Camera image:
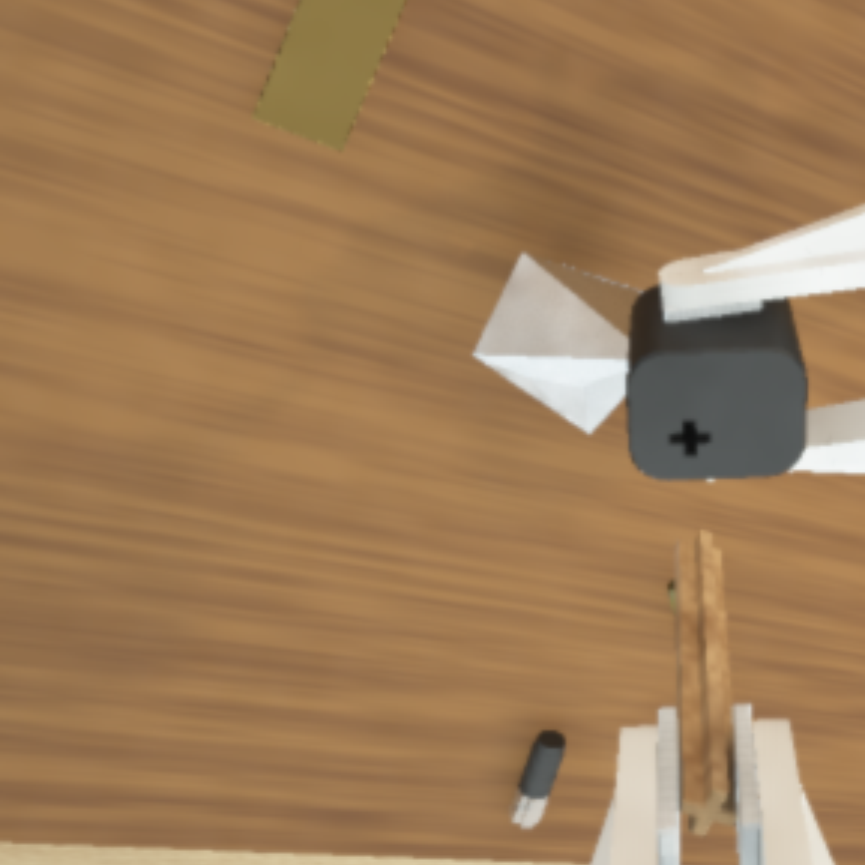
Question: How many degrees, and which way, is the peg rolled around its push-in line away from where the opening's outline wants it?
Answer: 24° clockwise.

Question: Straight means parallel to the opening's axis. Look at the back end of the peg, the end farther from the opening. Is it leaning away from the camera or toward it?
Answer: Toward it

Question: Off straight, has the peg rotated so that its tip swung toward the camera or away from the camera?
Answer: Away from the camera

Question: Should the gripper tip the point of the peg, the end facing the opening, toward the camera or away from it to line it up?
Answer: Toward the camera

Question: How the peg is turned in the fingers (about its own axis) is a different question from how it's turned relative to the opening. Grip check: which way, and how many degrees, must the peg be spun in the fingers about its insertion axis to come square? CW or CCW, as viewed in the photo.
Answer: CCW 24°

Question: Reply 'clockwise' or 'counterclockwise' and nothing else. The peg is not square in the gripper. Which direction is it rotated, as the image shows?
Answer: clockwise

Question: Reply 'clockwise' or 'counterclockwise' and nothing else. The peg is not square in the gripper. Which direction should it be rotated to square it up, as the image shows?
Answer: counterclockwise

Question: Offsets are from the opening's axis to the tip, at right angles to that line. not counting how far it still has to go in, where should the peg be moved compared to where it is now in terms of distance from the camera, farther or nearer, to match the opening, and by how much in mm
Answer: nearer, 6.9 mm

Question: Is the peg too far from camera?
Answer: Yes

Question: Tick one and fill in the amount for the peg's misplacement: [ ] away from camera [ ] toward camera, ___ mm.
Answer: Away from camera, 6.9 mm
